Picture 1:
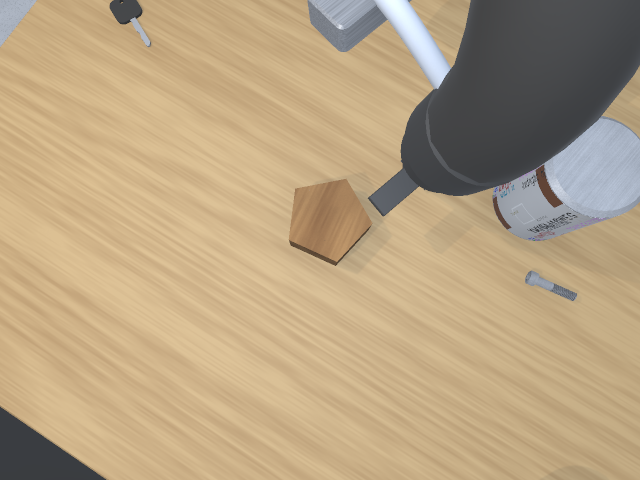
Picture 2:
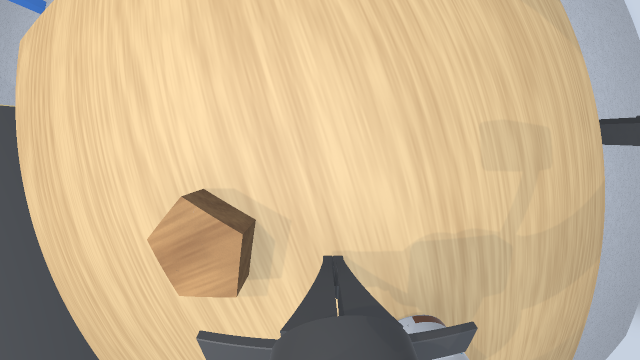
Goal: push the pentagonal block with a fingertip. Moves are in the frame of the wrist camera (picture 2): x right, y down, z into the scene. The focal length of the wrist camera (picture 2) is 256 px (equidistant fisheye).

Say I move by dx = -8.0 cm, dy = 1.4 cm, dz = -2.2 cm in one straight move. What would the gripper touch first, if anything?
The pentagonal block
